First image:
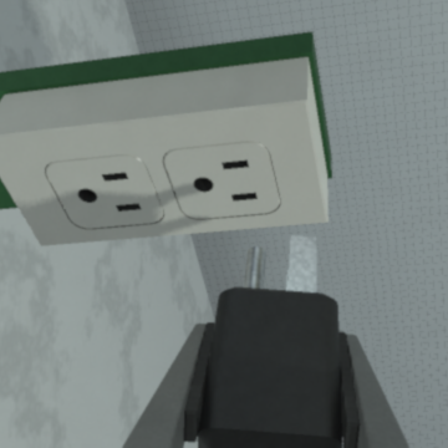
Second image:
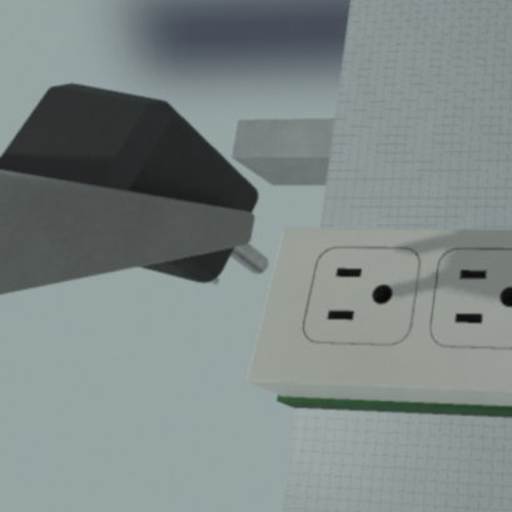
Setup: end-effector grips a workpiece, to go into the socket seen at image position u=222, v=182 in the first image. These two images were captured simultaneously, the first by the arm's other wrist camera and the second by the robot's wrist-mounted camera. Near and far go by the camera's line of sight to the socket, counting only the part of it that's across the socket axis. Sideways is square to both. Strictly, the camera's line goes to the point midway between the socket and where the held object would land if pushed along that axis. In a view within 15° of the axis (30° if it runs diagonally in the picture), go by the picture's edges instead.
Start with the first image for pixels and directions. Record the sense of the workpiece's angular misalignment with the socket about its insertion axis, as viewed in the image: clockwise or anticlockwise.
clockwise

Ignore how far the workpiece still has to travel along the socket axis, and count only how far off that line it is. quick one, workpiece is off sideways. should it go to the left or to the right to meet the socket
to the left

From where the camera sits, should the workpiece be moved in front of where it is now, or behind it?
behind

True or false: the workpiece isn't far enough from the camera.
True
